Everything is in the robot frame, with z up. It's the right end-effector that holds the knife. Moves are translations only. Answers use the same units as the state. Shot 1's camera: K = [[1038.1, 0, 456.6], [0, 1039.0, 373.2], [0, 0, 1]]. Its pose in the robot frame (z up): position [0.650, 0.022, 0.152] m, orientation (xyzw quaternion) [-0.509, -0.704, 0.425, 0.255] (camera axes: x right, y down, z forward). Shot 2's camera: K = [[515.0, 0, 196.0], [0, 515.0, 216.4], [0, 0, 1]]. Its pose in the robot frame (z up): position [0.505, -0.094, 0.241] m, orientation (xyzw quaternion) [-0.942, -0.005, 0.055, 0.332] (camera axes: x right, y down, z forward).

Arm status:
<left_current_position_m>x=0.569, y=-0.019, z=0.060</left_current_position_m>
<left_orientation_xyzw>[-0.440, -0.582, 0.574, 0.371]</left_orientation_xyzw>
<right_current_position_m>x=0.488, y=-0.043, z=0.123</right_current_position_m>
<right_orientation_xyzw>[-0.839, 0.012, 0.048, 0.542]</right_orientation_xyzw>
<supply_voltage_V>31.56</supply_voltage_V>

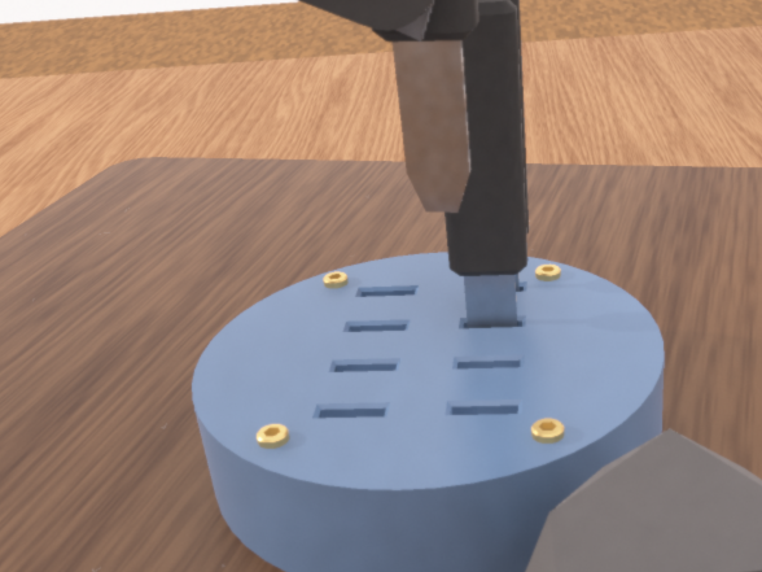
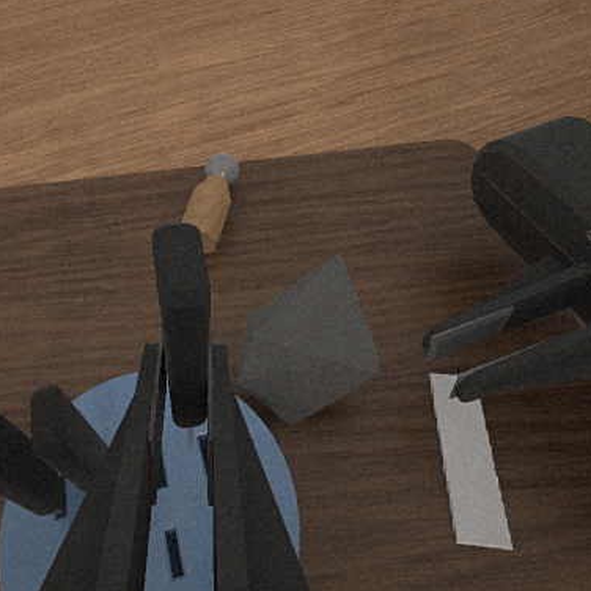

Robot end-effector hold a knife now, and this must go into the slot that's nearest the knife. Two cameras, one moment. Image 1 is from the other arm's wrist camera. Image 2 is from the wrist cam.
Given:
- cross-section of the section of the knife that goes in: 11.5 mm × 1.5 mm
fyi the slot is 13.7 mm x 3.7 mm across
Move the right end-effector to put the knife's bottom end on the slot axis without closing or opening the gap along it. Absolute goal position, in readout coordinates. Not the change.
x=0.490, y=-0.037, z=0.123
